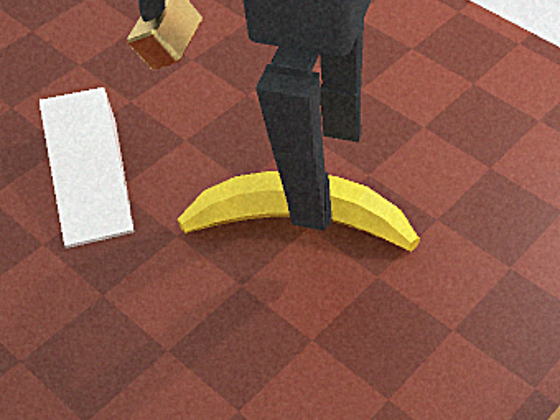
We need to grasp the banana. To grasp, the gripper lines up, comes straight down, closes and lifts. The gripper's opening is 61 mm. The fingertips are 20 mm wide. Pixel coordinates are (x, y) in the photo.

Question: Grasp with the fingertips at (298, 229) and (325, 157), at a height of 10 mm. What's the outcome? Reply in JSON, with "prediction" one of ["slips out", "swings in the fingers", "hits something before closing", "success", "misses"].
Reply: {"prediction": "success"}
